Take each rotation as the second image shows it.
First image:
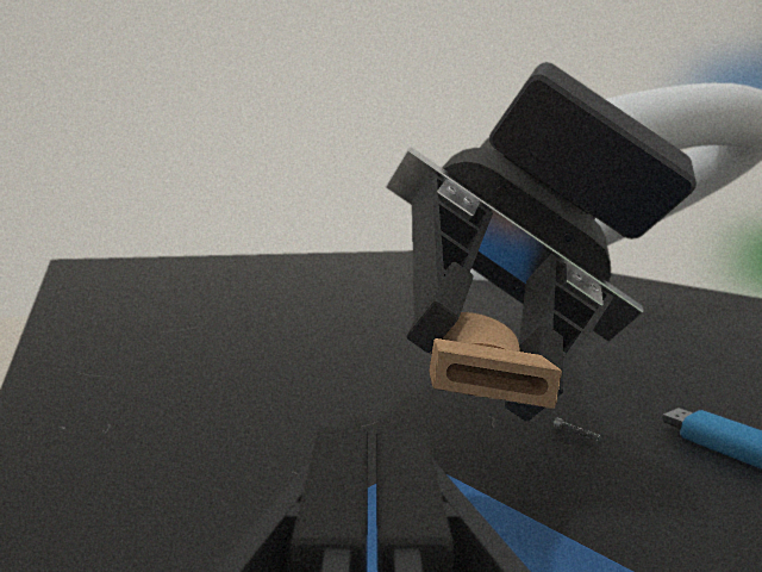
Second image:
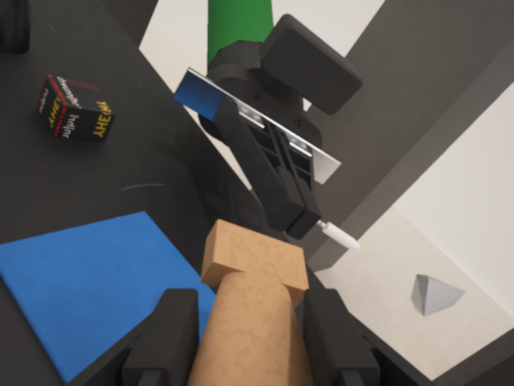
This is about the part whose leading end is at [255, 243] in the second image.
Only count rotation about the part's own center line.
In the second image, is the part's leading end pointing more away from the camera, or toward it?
Away
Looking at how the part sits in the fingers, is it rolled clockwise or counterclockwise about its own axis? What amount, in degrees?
26° clockwise
